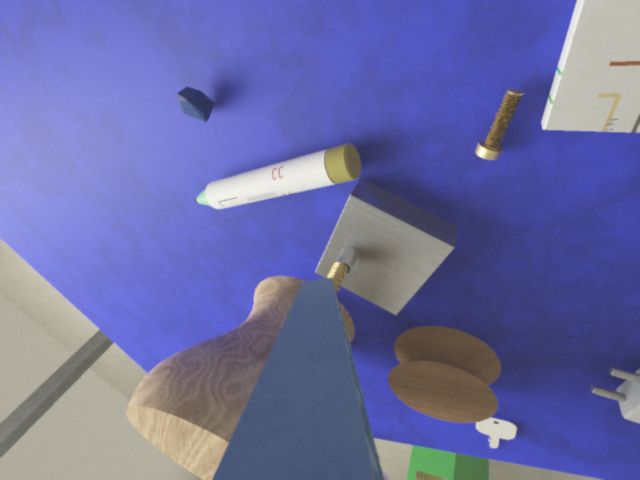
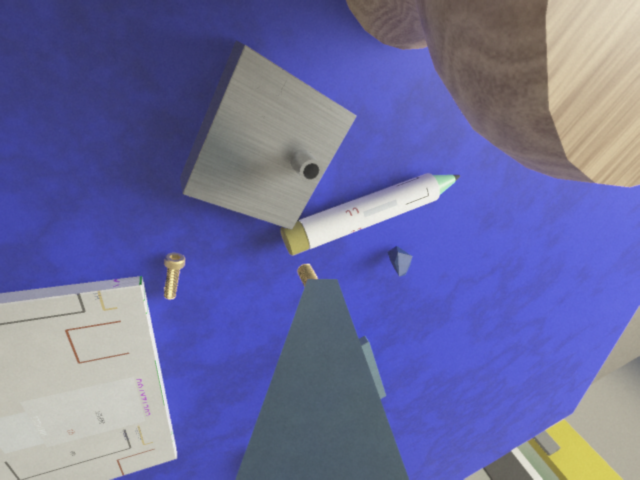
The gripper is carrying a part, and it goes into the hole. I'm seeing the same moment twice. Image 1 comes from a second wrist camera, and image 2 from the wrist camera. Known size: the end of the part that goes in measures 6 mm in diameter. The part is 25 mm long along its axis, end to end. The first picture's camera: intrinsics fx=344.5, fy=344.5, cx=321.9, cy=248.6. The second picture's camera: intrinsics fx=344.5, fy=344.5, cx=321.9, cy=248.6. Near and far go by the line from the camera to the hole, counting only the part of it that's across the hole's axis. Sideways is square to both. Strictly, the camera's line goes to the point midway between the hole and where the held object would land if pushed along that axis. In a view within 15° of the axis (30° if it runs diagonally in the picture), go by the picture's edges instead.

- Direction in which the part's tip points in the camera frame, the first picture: [0.35, -0.61, 0.71]
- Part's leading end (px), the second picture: (304,269)
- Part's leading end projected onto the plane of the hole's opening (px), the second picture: (282,231)
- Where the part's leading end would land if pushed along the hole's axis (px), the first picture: (361,225)
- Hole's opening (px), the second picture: (311,171)
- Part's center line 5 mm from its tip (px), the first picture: (336,276)
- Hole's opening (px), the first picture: (343,268)
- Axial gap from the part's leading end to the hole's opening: 29 mm
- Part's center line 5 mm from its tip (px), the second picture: (308,277)
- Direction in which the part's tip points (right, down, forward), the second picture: [-0.36, -0.57, 0.74]
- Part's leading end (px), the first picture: (340,267)
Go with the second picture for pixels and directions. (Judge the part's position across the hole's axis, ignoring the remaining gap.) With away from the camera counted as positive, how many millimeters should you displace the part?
-17 mm
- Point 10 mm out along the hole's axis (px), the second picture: (320,181)
